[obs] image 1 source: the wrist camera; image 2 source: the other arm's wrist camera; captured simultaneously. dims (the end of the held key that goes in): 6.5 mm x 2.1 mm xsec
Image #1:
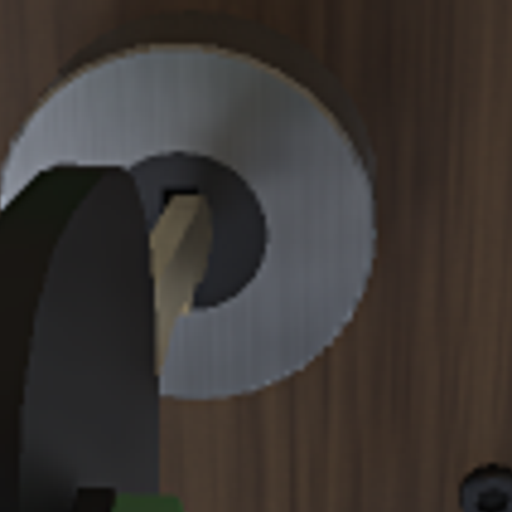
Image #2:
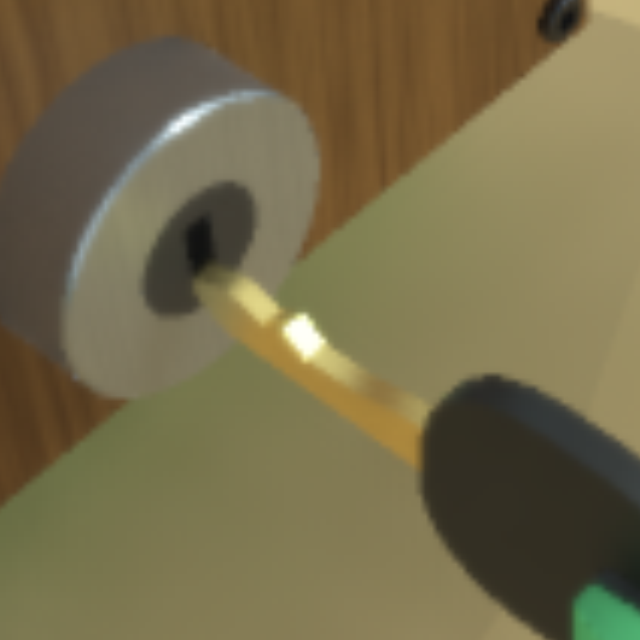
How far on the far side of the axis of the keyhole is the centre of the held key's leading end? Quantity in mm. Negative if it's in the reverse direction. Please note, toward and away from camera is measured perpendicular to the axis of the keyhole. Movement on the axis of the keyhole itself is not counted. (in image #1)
-1.5

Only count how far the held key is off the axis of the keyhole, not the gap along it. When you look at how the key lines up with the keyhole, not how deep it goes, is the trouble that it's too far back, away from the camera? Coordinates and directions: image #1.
No

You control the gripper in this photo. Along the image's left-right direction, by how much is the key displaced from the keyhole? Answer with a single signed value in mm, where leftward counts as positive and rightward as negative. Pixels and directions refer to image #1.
-0.9 mm

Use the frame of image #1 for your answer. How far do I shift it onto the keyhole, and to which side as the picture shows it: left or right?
0.9 mm to the left

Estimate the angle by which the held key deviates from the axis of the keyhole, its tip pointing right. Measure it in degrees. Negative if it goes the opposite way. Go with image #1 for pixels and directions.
4

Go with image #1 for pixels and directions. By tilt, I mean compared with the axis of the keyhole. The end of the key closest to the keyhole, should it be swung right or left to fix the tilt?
It should be swung left.

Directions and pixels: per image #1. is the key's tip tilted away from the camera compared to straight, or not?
yes

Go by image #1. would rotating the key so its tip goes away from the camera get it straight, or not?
no
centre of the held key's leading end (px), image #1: (196, 227)
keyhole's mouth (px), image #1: (182, 233)
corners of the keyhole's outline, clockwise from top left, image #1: (161, 187), (199, 187), (202, 278), (165, 277)
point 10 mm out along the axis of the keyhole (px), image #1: (162, 293)
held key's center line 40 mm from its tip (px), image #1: (59, 504)
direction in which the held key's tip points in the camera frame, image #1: [0.09, -0.34, 0.94]
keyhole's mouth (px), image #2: (200, 250)
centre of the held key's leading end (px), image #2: (202, 277)
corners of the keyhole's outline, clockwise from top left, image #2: (182, 230), (207, 210), (217, 270), (193, 289)
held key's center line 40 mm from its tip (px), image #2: (599, 561)
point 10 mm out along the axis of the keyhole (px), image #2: (290, 312)
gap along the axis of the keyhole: 1.4 mm
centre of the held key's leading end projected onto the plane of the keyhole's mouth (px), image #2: (190, 268)
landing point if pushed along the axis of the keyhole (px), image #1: (199, 219)

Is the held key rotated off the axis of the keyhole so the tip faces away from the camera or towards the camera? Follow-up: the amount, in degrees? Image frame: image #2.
towards, 6°

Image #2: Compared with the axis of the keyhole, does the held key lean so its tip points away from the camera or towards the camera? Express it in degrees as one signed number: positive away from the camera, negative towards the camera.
-6
